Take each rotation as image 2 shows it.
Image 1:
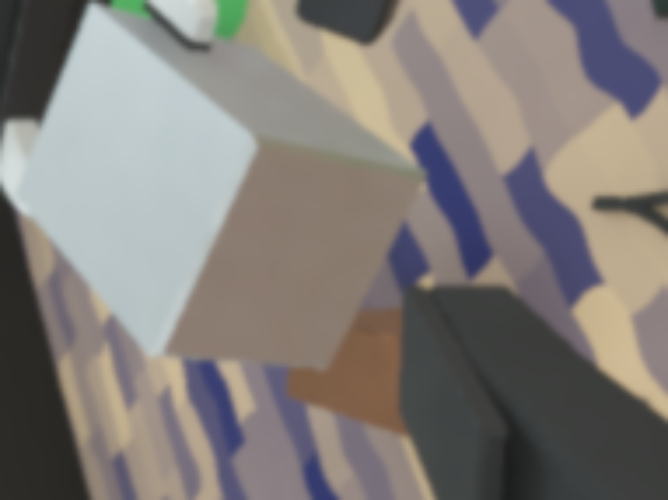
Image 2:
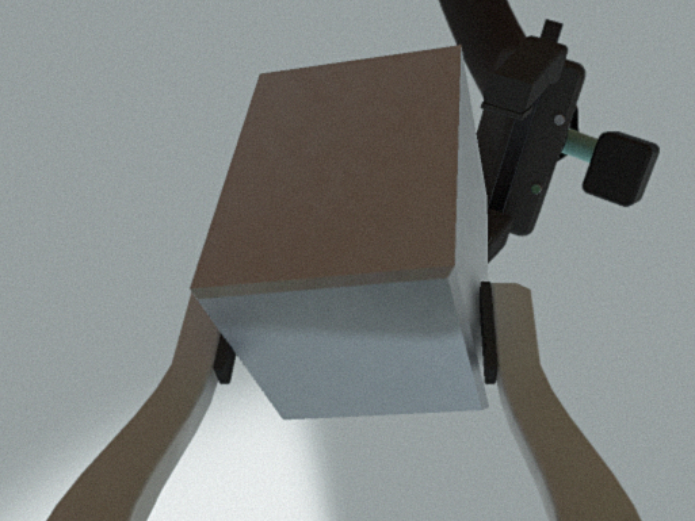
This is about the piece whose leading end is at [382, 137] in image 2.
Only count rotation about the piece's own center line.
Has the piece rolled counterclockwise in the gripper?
yes
